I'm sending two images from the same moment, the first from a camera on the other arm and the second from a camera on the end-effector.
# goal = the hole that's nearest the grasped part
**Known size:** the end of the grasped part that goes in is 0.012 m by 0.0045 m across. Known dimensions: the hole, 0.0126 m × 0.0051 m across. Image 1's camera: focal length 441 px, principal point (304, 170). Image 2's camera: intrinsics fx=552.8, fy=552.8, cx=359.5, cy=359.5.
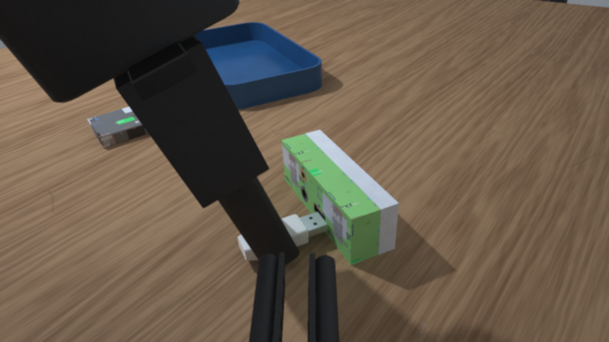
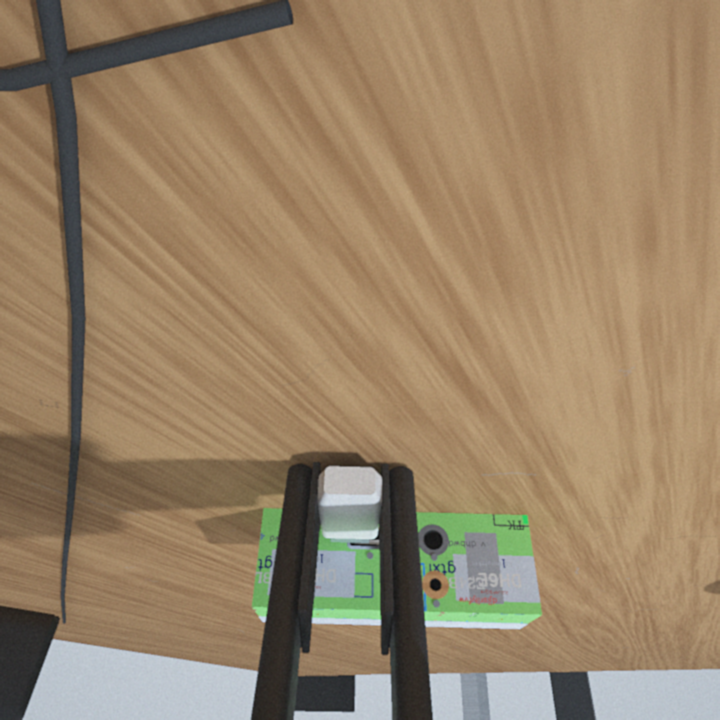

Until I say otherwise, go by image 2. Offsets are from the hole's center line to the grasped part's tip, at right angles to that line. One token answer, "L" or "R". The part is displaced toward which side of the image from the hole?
L
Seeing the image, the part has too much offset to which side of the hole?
The left
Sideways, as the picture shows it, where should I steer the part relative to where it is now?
Further right
